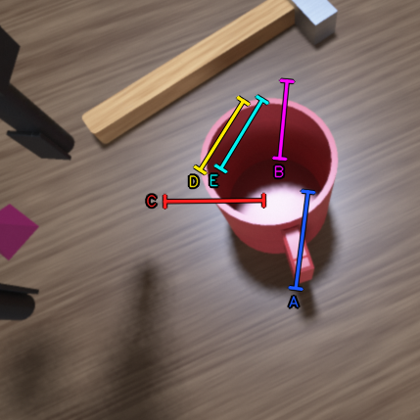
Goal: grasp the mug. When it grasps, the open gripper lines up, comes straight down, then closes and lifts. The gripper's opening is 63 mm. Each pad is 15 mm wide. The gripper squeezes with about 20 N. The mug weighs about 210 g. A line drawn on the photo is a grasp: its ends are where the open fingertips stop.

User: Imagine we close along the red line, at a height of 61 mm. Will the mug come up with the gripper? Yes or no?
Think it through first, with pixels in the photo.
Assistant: Open fingertips: (164, 201) and (263, 200)
Way in: clear.
The fingers overlap it by 22 mm from their tips.
Width at the pads: 10 mm
Once gripped, the pads press on it about 5° from head-on.
Weight: about 210 g
Center of mass: (276, 195), 38 mm horizontally from the middle of where it's gripped
The pads can hold that.
Answer: Yes
